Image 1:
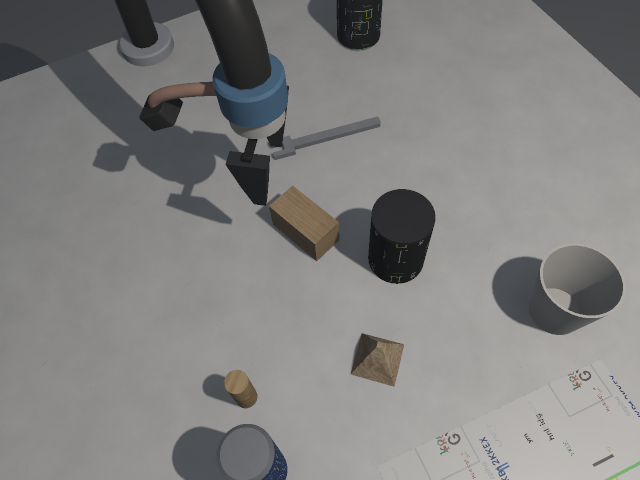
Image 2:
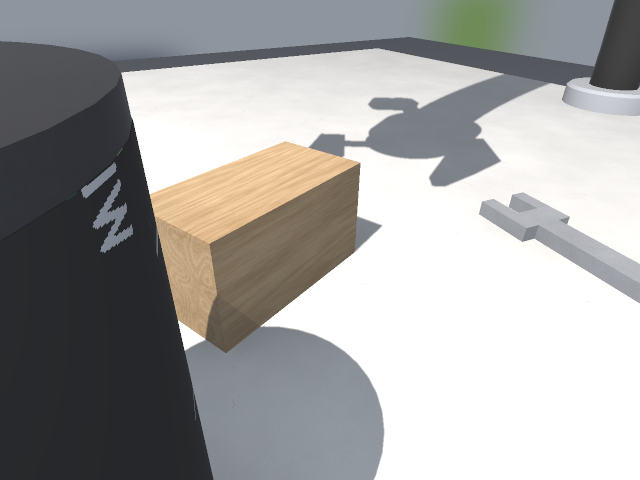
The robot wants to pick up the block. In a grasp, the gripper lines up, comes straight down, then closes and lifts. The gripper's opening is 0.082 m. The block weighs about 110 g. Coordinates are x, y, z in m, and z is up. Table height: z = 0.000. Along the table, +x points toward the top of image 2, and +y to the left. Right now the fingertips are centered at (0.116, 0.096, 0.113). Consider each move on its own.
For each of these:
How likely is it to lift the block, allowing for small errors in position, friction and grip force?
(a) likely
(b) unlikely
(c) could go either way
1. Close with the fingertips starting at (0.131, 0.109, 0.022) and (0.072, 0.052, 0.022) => a
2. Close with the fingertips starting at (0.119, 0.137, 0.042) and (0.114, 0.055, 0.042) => b
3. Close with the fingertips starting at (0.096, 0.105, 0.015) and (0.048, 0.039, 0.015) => b
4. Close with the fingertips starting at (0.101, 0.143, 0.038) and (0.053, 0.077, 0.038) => a
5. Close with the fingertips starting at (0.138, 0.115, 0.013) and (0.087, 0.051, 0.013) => a
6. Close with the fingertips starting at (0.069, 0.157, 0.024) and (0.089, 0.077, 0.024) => b
